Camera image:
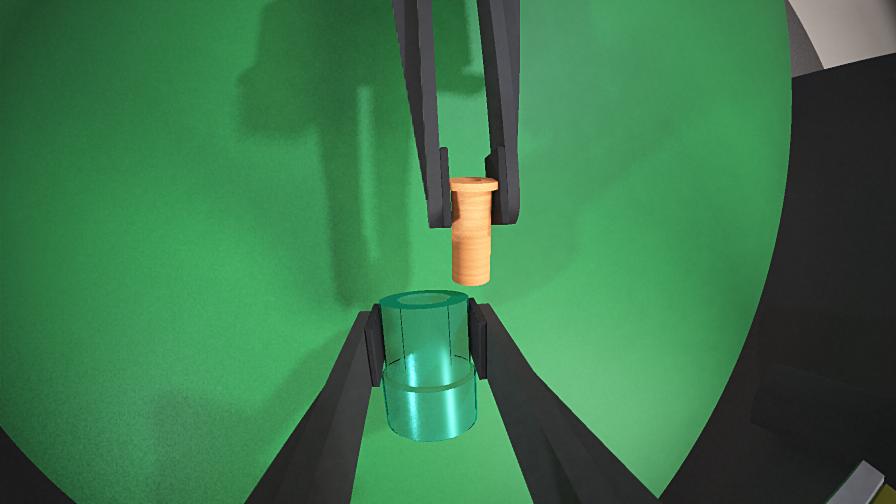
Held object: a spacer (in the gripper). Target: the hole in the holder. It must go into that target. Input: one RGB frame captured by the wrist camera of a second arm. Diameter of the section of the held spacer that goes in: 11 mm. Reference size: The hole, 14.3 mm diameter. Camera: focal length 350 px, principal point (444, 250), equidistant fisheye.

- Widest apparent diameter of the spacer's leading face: 37 px
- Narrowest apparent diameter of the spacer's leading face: 15 px
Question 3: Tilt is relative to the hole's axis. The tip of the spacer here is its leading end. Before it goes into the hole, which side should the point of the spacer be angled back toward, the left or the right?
It should be angled back toward the right.
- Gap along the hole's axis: 5 mm
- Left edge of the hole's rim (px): (399, 299)
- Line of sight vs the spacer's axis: 66.6°
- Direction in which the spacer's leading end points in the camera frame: [0.02, 0.95, 0.32]
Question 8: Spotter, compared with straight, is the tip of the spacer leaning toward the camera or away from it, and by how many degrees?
Away from the camera, 14.6°
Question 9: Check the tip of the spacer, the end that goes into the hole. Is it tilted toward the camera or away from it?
Away from it
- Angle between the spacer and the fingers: 14.8°
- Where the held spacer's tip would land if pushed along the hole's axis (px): (471, 295)
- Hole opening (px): (423, 298)
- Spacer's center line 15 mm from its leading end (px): (471, 228)
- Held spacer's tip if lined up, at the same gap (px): (422, 281)
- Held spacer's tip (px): (470, 278)
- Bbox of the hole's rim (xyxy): [399, 293, 447, 304]
